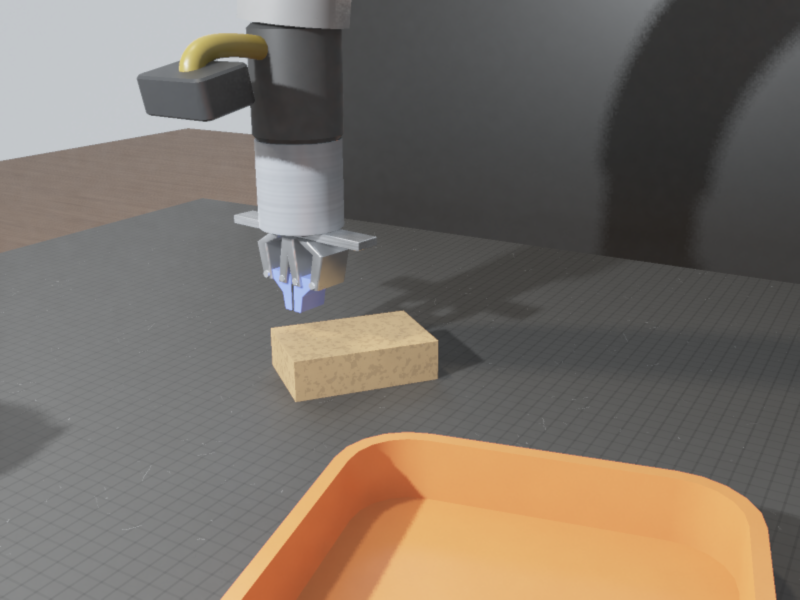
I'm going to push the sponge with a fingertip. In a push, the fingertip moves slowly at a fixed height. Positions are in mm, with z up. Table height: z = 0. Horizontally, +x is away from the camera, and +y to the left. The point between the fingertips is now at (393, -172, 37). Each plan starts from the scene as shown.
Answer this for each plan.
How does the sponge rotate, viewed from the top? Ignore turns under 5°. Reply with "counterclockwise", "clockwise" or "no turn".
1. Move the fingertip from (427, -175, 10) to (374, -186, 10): counterclockwise
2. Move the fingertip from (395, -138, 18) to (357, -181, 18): counterclockwise
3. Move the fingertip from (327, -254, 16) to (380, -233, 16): counterclockwise
